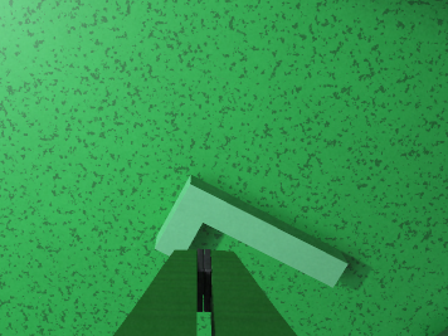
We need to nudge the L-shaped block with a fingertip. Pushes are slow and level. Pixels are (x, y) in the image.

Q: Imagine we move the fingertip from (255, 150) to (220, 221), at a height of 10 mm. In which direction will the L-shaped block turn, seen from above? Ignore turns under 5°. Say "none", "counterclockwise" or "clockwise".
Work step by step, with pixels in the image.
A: In the image, it goes mostly down.
The center of mass is at (243, 230).
The push's line passes left of the center of mass.
Pushing down, left of the center of mass, turns it counterclockwise.
Answer: counterclockwise
